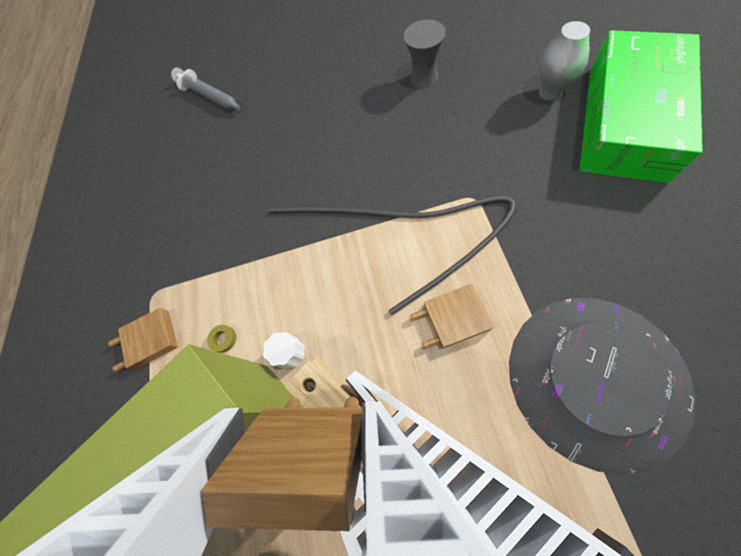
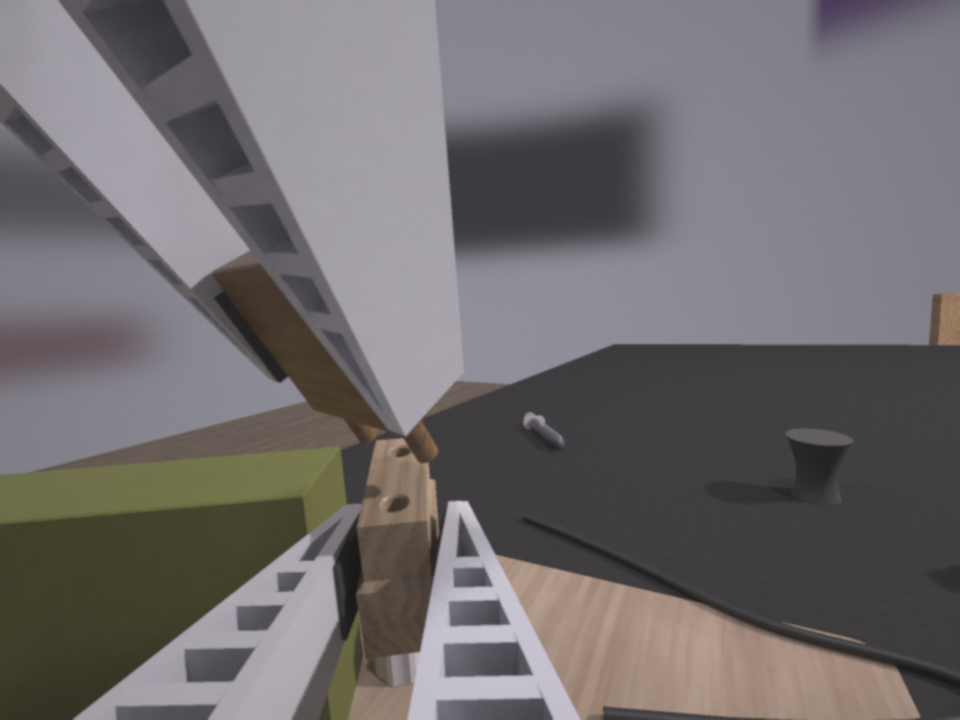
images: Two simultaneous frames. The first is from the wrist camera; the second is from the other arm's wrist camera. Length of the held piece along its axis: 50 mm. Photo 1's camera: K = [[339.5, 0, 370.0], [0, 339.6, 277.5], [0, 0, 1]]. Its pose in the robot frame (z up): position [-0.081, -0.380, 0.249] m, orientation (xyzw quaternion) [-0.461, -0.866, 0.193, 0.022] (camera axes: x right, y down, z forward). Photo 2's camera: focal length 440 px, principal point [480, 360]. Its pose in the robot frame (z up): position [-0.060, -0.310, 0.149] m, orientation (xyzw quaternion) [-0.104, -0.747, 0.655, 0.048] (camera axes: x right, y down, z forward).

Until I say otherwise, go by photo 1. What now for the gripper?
Tilt the held piece's rear end 6° right and 24° up in the image, pivoting on its tip. Roll it 44° clockwise, as seen from its rear end. Move the held piece 1.3 mm right and 1.5 mm down in the image. Then push it straight in.
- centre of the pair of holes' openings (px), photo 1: [328, 404]
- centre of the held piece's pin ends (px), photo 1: [323, 402]
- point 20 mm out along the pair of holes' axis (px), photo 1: [321, 410]
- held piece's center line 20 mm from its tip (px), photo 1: [308, 434]
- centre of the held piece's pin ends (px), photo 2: [396, 446]
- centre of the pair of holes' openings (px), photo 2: [397, 474]
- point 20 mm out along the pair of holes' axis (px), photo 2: [390, 394]
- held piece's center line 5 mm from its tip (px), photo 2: [386, 431]
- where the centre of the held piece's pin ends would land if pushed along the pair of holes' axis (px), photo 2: [399, 469]
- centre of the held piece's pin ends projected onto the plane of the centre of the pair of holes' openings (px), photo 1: [325, 401]
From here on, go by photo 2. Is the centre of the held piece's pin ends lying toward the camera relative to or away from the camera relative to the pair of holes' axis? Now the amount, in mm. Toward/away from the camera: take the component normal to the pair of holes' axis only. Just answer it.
1.9 mm away
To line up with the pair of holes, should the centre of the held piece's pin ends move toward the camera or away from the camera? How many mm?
1.9 mm toward
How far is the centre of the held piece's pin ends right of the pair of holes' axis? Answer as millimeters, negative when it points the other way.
0.4
